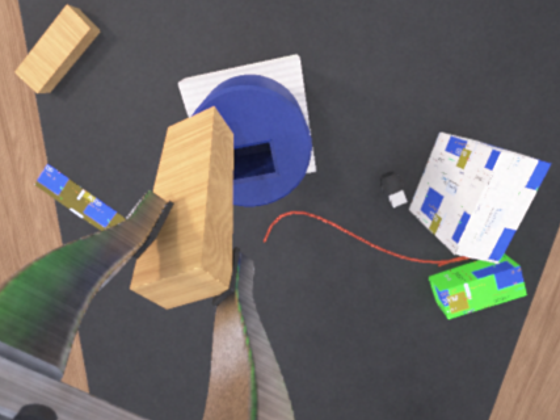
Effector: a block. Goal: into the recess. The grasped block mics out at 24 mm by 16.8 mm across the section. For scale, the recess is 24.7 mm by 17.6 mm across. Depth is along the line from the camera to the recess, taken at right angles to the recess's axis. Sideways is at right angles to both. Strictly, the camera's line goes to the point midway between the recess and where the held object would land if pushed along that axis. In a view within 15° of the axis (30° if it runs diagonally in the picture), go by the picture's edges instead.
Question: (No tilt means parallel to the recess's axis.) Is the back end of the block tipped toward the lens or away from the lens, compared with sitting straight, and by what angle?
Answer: Away from the lens, 18°
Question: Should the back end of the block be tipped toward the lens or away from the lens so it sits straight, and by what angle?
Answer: Toward the lens, 18°
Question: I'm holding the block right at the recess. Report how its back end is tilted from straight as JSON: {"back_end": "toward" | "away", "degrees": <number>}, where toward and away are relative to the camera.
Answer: {"back_end": "away", "degrees": 18}
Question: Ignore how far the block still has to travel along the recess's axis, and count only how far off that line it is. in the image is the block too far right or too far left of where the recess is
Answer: too far left
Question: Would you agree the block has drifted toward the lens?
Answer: Yes
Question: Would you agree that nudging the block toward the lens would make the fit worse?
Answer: Yes
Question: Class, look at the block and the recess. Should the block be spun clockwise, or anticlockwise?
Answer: clockwise
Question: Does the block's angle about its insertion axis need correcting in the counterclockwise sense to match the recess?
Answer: No.
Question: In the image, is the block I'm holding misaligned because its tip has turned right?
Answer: No
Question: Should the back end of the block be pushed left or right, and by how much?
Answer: Left, 10°
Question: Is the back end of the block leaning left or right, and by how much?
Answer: Right, 10°
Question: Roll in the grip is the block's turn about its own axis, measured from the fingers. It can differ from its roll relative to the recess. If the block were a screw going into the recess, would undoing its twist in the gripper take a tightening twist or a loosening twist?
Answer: It would take a loosening twist of 25 degrees.
